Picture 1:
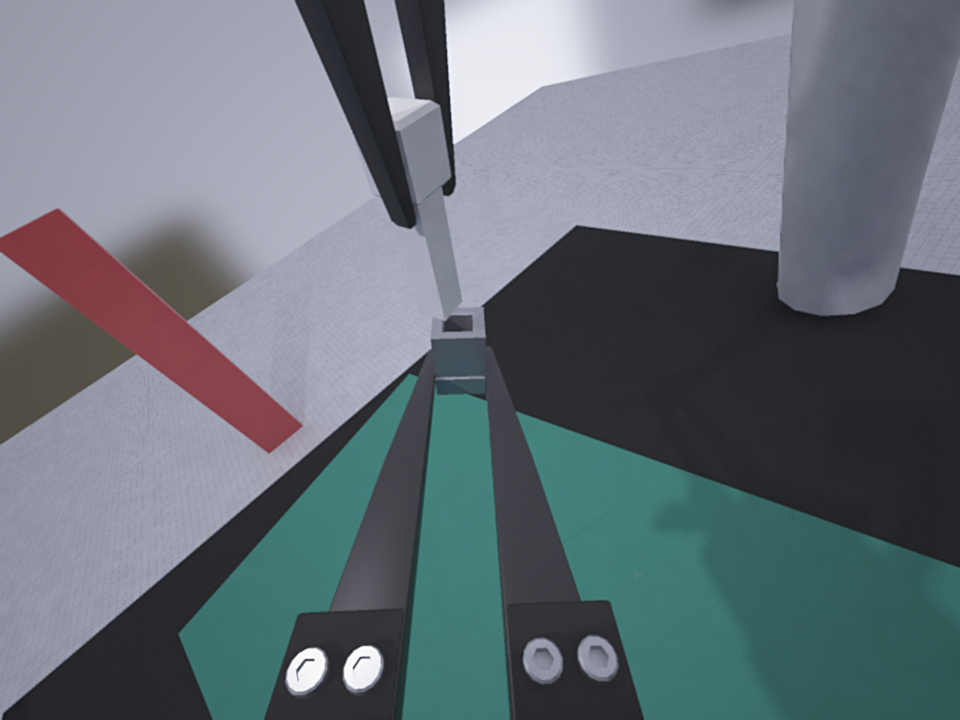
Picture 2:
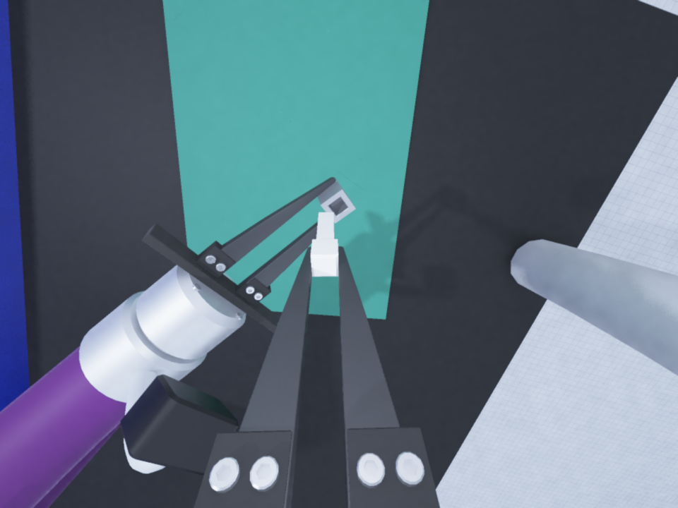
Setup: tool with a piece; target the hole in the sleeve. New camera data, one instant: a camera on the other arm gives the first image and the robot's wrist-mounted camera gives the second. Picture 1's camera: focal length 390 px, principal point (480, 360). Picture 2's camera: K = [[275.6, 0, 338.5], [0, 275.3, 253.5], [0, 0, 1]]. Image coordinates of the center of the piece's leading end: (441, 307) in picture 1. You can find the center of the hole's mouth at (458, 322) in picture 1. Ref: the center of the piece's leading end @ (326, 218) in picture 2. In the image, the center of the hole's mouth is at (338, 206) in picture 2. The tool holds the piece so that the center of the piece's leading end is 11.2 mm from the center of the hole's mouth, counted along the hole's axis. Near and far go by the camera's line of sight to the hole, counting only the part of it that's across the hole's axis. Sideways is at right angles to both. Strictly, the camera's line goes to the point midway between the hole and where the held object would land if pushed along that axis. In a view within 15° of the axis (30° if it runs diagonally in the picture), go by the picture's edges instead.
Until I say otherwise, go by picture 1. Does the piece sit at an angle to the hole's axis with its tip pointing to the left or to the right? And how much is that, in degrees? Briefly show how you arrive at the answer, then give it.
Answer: Tip at (441, 307)
30 mm back along its center line: (415, 199)
If it were straight, that would be at (430, 190)
The difference has a component of 15.4 px to the left
At about 4.74 px/mm, that's 15.4 / 4.74 = 3.2 mm
Its rear end leans asin(3.2 / 30) = 6° that way, so its tip points to the right
=> 6° right
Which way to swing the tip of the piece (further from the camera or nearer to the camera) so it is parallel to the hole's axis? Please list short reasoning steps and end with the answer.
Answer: If it were straight, the piece would be seen about 57° from end-on
It's seen about 49° from end-on
Its rear end leans 57 - 49 = 8° nearer to the camera, so its tip points further from the camera
=> Nearer
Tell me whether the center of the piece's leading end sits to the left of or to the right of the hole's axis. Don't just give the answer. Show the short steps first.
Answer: Tip at (441, 307), hole at (458, 322)
Gap along the axis ≈ 11.2 mm
Pushed straight in, it lands at (444, 340)
Its miss has a component of 15.1 px to the left
Scale that way ≈ 3.41 px/mm
Offset = 15.1 / 3.41 = 4.4 mm
=> Left
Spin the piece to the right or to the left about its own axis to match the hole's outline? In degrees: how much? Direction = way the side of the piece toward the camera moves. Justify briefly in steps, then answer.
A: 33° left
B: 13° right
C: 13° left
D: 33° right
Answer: Across its tip, its midline runs from (428, 302) to (454, 311)
Matched to the hole, that would run from (426, 308) to (456, 305)
So it's rolled about 33° to the left
=> D
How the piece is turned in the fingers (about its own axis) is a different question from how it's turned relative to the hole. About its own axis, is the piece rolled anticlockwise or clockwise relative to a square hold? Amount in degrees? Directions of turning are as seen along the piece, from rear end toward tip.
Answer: 0°
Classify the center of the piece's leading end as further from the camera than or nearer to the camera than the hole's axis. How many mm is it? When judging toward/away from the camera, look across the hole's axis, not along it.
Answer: 8.4 mm nearer
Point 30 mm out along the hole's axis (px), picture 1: (452, 224)
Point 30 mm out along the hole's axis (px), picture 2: (350, 230)
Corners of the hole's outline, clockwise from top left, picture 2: (328, 205), (340, 197), (348, 208), (336, 216)
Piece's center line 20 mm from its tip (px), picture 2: (325, 236)
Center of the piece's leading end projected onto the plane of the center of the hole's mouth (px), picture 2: (323, 210)
